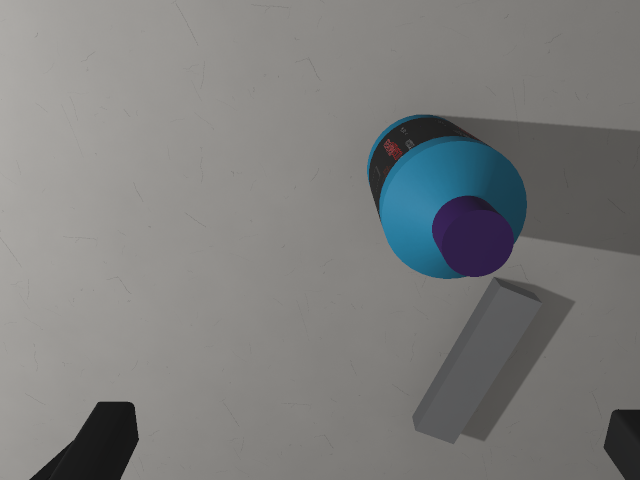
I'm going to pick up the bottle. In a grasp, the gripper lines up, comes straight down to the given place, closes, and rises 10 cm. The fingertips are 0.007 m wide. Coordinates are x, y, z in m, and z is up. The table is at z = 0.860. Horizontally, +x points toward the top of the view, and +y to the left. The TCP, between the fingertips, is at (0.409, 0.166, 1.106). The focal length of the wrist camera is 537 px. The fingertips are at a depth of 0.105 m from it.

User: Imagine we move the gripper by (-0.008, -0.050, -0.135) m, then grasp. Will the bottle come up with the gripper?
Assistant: Yes

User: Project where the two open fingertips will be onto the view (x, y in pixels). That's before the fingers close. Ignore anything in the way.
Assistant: (354, 232) and (565, 235)

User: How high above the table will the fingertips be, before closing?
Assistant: 0.111 m

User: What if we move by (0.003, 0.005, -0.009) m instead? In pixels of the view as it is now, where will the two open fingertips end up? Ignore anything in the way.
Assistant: (127, 381) and (562, 388)
